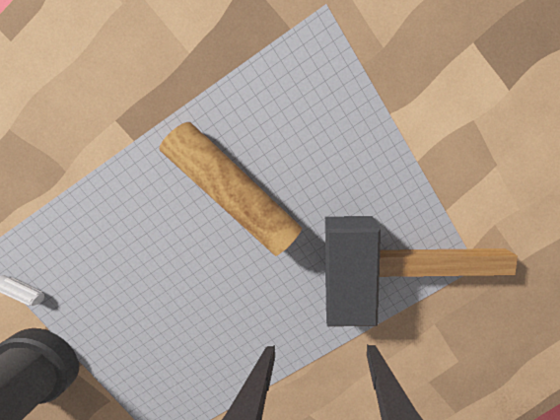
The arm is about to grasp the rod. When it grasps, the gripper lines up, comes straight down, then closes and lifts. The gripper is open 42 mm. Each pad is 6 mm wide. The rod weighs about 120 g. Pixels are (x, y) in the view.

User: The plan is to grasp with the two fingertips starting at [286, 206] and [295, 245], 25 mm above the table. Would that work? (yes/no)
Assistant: no
